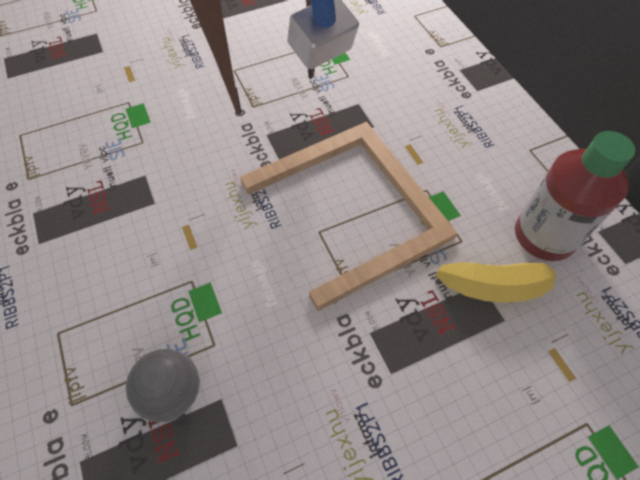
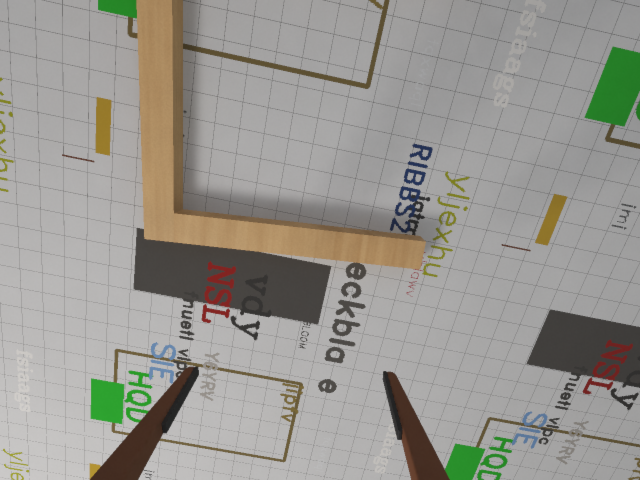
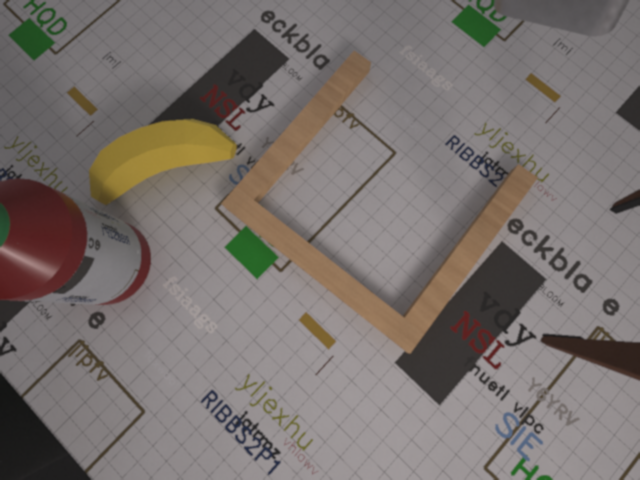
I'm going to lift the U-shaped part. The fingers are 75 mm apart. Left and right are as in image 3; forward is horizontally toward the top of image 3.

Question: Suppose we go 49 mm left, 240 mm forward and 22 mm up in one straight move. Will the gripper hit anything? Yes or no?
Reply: No
